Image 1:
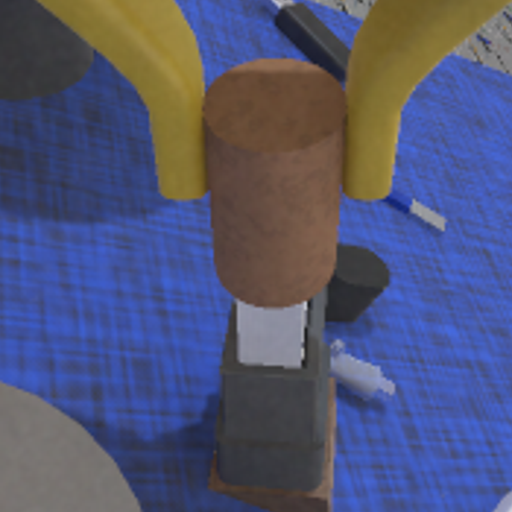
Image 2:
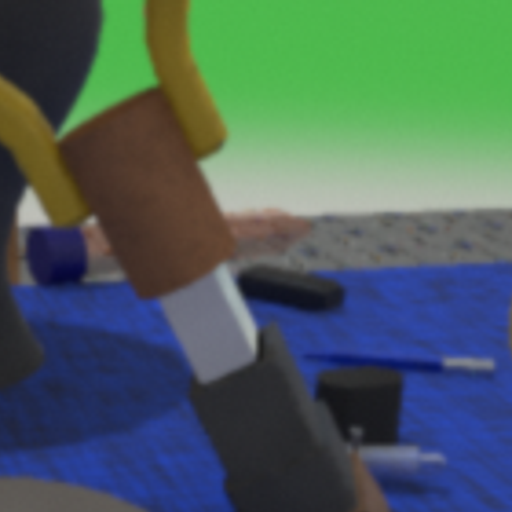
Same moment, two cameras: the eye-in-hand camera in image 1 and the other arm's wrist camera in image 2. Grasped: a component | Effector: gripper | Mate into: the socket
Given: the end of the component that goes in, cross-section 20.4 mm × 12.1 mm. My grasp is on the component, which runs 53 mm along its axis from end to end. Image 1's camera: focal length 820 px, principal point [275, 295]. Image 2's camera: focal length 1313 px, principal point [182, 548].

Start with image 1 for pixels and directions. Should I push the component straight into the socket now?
Not yet. Tilt the component's rear end 2° away from the viewer, pivoting on its tip. Move the component 2.2 mm away from the viewer. Then guide it straight in.
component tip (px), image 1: [275, 328]
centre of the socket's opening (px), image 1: [275, 323]
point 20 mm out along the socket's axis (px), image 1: [276, 250]
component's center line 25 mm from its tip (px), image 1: [275, 237]
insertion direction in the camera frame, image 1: [-0.01, 0.72, 0.69]
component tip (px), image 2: [230, 356]
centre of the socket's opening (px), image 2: [232, 357]
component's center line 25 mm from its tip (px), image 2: [175, 248]
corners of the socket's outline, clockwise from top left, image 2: [206, 355], [261, 330], [260, 359], [201, 386]
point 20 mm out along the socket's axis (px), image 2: [189, 270]
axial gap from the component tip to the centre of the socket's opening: 0.9 mm
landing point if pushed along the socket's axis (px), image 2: [232, 360]
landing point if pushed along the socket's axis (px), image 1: [275, 331]
